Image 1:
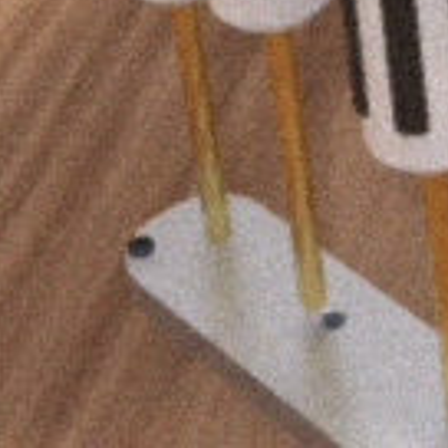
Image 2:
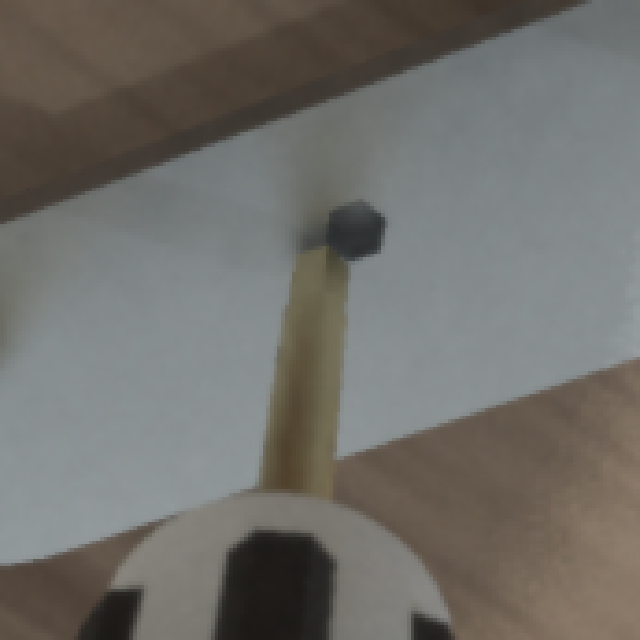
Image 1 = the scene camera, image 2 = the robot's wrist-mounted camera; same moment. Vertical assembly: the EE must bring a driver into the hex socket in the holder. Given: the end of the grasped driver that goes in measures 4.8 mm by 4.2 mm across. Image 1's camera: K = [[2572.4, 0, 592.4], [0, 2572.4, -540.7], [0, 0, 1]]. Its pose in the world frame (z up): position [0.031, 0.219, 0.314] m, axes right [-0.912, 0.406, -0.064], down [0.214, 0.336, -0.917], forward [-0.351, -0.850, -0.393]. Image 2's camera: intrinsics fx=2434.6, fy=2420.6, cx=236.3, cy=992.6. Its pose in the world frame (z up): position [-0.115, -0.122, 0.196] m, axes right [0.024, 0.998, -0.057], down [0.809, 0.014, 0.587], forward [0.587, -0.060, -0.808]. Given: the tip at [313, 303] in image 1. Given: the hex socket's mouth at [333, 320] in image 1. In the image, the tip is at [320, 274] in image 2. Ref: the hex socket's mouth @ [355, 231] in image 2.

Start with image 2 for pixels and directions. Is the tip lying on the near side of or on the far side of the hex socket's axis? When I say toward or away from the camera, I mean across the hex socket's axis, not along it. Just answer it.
far side
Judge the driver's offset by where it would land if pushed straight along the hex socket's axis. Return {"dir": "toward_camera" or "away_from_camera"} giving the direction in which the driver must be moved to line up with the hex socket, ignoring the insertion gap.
{"dir": "toward_camera"}
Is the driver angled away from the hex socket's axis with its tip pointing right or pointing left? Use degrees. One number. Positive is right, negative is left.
1
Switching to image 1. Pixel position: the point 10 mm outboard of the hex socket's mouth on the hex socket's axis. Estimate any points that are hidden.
[327, 274]
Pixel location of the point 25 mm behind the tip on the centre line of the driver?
[297, 184]
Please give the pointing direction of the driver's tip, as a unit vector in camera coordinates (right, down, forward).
[0.07, 0.92, 0.38]
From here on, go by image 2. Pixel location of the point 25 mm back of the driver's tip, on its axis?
[305, 397]
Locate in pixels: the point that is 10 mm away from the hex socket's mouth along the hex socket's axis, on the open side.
[353, 275]
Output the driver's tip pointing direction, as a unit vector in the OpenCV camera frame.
[0.07, -0.58, 0.81]
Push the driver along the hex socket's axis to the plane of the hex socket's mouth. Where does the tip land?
[321, 262]
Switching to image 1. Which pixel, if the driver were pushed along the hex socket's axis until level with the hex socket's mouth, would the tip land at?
[315, 315]
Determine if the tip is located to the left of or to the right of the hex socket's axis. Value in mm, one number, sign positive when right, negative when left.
-3.0
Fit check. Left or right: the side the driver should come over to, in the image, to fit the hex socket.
Right
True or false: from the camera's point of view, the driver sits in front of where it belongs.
False
